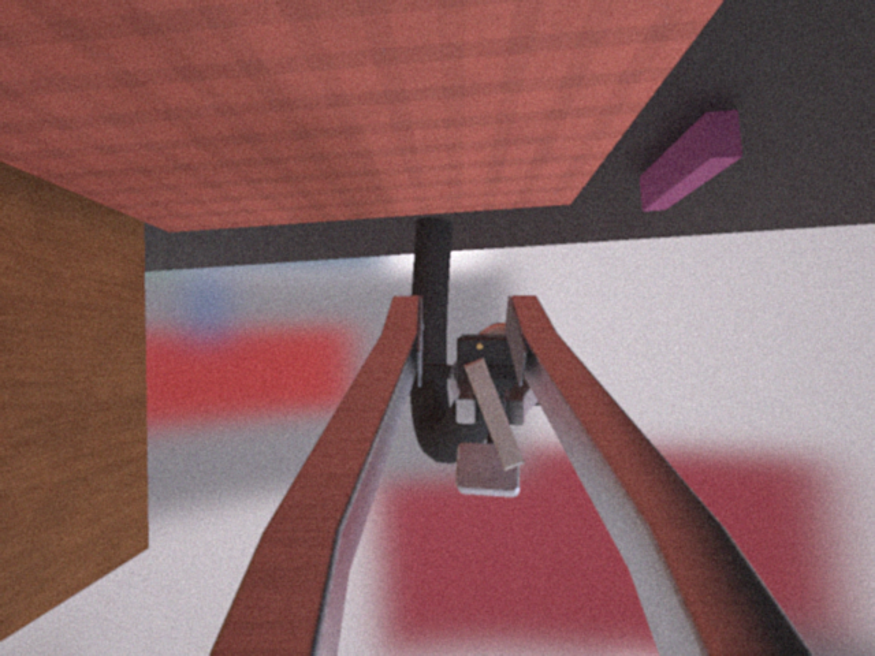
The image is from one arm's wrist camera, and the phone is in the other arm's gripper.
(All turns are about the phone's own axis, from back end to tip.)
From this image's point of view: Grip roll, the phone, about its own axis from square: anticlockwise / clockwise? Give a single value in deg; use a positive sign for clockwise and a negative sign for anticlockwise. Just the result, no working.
-22

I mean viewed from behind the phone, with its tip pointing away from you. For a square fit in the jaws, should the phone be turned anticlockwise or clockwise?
Anticlockwise

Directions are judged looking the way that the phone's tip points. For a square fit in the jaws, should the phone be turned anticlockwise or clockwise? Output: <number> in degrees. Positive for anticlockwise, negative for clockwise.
22

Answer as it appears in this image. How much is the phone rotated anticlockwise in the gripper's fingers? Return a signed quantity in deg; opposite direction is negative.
22
